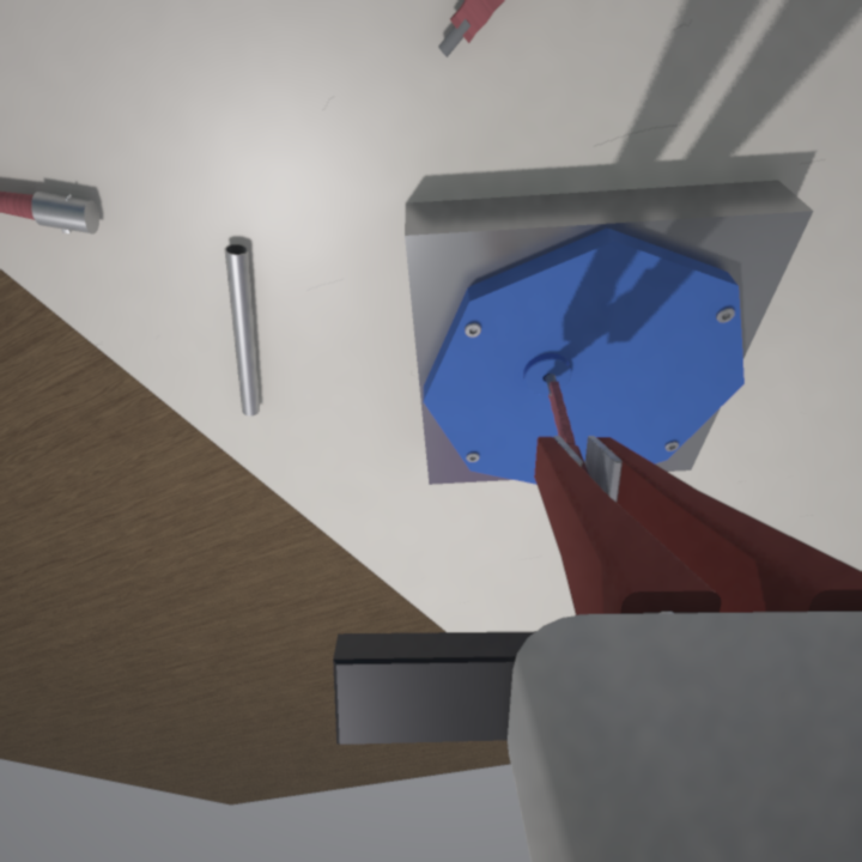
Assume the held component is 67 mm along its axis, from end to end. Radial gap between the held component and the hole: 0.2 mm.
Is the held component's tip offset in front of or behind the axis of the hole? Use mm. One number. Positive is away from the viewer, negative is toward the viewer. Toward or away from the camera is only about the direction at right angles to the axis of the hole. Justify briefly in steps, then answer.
Tip at [550, 377], hole at [548, 378]
Gap along the axis ≈ 1.4 mm
Pushed straight in, it lands at [549, 374]
Its miss has a component of 2.7 px toward the viewer
Scale that way ≈ 2.04 px/mm
Offset = 2.7 / 2.04 = 1.3 mm
Answer: -1.3

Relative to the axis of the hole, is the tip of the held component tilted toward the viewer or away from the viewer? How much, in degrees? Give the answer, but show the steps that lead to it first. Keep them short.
If it were straight, the held component would be seen about 43° from end-on
It's seen about 43° from end-on
Its tail end leans 43 - 43 = 0°
Answer: 0°
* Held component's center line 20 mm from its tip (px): [560, 416]
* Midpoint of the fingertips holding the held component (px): [571, 456]
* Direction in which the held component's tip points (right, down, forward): [-0.03, -0.73, 0.68]
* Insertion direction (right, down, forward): [-0.03, -0.73, 0.68]
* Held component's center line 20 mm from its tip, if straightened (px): [560, 416]
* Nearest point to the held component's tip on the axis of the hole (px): [548, 380]
